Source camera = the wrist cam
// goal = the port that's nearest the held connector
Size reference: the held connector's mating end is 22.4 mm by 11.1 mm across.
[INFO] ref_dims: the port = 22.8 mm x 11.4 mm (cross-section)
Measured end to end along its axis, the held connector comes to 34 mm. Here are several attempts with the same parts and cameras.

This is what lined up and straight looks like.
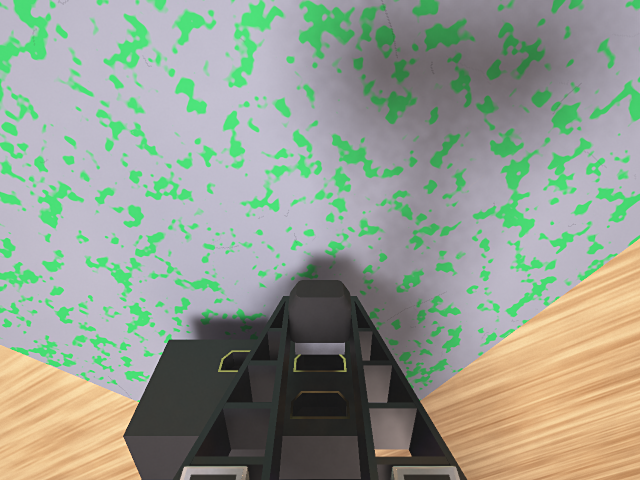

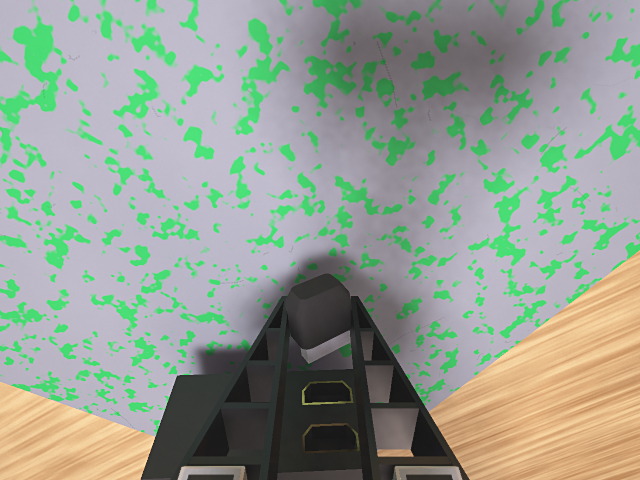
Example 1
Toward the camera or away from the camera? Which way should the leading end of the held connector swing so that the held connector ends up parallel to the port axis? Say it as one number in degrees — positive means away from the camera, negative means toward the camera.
3
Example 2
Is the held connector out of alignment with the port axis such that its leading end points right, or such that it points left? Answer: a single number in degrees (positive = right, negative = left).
6
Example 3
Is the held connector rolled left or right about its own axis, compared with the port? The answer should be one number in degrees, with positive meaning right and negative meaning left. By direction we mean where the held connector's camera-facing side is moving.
28
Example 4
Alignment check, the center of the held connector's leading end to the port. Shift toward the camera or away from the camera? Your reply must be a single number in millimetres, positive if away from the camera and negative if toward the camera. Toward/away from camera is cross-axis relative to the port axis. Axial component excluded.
-2
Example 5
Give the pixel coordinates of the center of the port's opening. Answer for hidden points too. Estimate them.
[327, 392]
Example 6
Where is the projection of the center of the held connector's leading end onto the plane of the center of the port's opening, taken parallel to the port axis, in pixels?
[323, 388]
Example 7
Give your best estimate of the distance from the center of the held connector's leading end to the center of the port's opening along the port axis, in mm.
29 mm

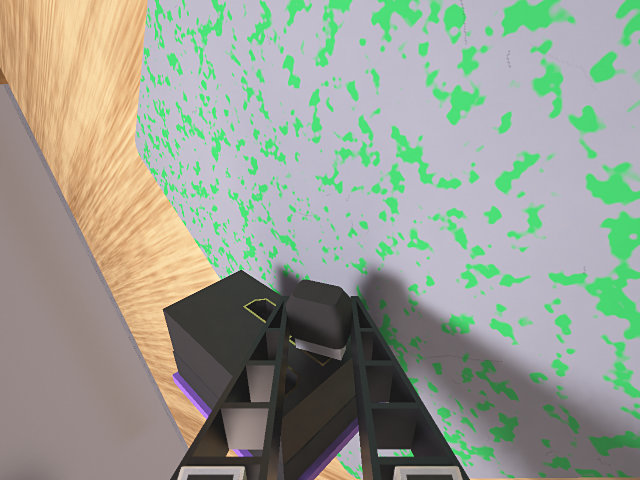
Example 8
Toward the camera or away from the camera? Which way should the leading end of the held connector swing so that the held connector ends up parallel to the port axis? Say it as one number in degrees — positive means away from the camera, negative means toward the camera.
-4
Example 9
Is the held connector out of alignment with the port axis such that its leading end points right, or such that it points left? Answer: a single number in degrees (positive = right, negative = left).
4
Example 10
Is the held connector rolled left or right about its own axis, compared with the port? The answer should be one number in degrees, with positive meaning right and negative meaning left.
21
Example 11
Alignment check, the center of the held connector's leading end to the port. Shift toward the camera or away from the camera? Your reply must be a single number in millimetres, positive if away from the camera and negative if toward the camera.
4
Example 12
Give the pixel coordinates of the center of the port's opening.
[313, 344]
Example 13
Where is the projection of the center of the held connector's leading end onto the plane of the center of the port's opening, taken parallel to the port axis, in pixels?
[322, 349]
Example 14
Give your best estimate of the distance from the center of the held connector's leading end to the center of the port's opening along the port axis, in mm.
3 mm

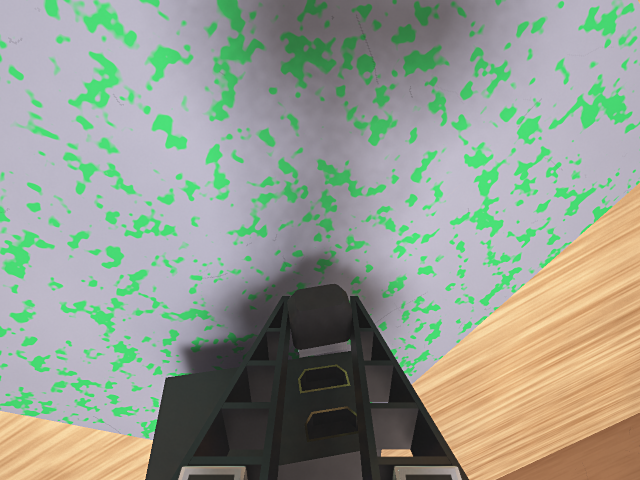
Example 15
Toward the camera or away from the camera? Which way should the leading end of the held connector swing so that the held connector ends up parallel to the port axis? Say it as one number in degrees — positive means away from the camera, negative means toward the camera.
-7
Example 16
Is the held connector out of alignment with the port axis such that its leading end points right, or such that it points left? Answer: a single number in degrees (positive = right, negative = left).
1
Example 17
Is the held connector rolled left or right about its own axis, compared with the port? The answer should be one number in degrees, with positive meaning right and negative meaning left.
1
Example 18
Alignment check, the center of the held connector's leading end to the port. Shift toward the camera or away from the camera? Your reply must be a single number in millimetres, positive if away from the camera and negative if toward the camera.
-4
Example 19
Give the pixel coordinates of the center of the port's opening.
[323, 377]
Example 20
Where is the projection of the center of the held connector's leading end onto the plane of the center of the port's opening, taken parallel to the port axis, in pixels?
[321, 371]
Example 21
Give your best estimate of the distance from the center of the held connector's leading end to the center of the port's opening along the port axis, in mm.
21 mm

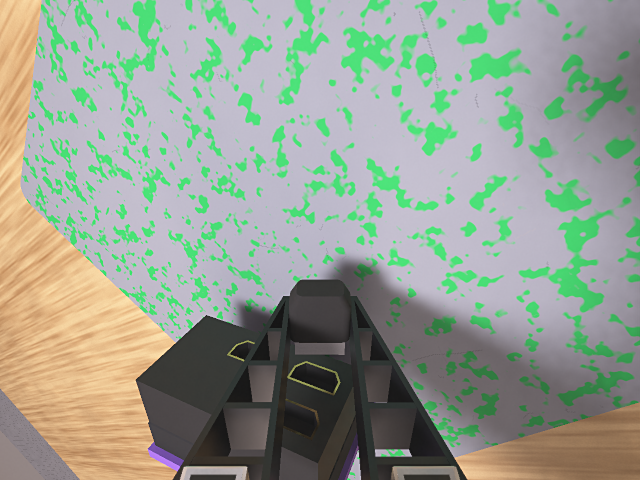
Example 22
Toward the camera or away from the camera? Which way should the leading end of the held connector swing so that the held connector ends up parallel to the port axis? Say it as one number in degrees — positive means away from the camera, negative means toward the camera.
0
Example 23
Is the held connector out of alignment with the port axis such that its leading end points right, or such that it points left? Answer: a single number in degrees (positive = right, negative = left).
0
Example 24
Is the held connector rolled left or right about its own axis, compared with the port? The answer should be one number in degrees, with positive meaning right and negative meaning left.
25
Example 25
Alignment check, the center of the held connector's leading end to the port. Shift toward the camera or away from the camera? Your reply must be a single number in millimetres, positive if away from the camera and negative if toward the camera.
-2
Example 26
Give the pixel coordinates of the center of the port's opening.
[315, 376]
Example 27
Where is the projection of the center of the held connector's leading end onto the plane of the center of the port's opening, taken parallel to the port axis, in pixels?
[319, 373]
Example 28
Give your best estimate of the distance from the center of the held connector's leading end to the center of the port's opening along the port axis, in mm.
18 mm

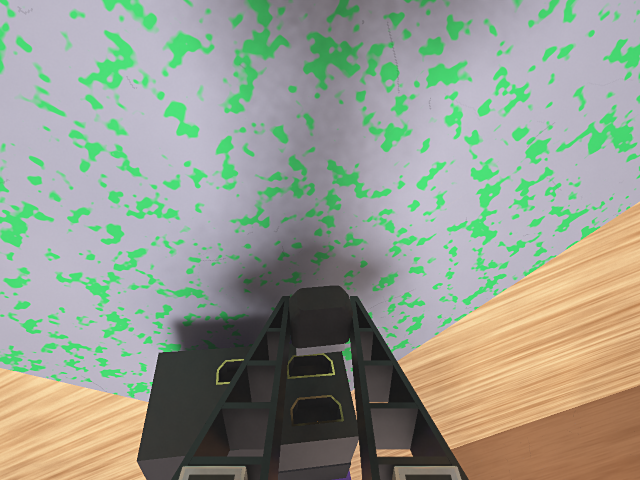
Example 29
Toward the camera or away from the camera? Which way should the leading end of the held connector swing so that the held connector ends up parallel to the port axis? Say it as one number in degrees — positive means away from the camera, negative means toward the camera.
-2
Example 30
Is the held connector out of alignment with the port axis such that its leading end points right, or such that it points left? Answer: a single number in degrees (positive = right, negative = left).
4
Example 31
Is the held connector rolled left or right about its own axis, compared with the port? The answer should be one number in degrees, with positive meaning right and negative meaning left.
-1
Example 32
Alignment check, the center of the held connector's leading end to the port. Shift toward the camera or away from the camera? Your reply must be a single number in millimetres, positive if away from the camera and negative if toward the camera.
4
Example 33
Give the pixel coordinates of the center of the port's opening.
[310, 365]
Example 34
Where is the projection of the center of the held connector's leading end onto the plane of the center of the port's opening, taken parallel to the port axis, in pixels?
[314, 372]
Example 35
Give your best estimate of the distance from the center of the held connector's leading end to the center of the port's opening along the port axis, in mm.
25 mm

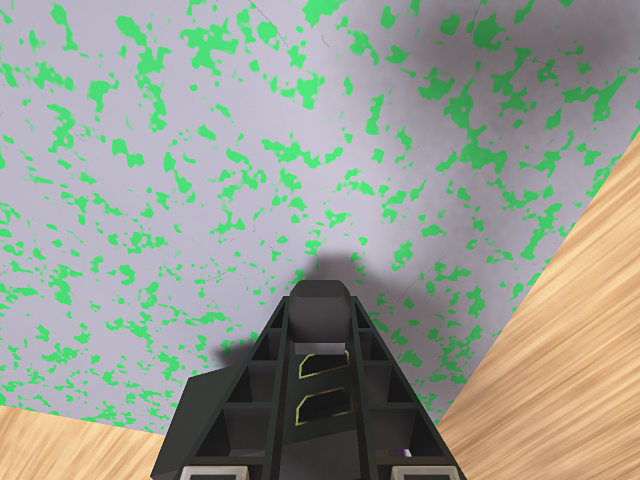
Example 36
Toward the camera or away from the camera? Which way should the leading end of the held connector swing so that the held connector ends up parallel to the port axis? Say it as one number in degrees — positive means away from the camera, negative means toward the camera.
-9
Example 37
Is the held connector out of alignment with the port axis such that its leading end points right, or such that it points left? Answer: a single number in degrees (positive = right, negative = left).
-19
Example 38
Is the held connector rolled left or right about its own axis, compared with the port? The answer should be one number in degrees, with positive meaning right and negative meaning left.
0
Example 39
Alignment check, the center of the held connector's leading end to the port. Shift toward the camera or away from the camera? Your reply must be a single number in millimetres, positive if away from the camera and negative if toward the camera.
-2
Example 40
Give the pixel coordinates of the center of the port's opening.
[323, 361]
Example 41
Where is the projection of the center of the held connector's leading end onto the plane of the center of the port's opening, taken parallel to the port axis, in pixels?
[325, 357]
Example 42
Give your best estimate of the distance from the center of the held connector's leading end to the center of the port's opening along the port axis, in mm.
8 mm
